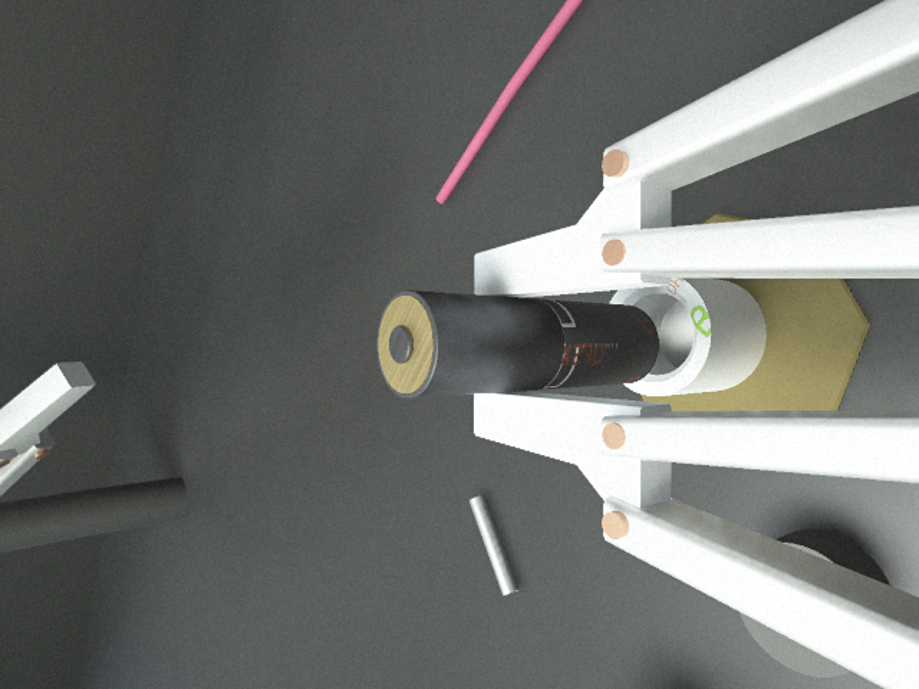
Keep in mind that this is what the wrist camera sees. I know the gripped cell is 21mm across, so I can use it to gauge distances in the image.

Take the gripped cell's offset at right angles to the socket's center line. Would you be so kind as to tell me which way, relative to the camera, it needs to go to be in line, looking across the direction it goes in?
Toward the camera

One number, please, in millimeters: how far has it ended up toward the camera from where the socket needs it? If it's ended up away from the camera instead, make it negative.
-3 mm

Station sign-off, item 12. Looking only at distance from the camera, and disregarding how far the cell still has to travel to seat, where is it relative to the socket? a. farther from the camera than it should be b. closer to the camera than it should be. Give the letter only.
a

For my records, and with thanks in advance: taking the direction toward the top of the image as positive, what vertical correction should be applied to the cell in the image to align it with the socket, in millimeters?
+3 mm
